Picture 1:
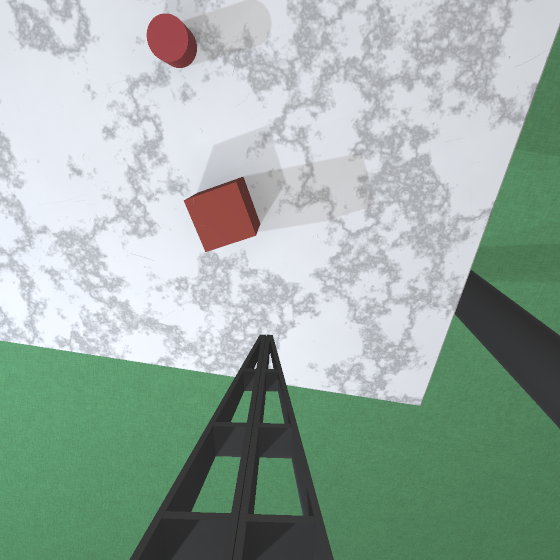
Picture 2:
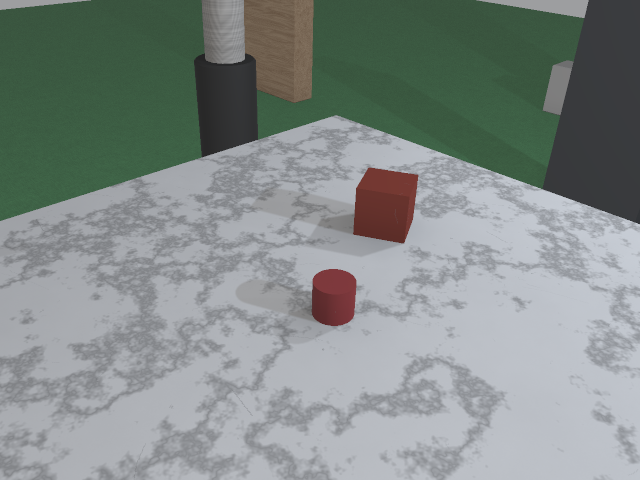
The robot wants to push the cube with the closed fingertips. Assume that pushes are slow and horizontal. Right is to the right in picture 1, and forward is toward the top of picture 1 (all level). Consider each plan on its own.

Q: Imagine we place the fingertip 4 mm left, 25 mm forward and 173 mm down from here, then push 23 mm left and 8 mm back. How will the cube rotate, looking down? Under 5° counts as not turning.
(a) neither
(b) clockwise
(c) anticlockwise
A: b

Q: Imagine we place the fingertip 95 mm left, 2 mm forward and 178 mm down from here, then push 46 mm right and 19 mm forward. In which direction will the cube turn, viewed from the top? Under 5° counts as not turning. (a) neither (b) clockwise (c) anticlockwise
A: a

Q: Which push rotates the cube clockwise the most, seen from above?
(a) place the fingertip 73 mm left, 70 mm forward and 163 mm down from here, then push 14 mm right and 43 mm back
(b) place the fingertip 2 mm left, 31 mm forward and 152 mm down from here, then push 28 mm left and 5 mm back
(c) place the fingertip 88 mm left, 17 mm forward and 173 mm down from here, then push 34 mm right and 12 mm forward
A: (c)

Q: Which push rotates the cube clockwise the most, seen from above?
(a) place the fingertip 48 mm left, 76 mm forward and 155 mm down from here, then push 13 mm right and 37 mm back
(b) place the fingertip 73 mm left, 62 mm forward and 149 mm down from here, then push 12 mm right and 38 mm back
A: (a)

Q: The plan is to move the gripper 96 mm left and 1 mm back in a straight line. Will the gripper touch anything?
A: No.

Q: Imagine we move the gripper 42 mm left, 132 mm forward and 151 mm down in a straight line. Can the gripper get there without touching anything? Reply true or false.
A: true

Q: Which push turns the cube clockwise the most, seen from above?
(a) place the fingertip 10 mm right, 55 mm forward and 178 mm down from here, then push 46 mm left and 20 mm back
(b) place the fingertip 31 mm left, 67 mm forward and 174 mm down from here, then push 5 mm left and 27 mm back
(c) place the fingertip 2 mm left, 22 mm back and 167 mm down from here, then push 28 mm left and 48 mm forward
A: (b)
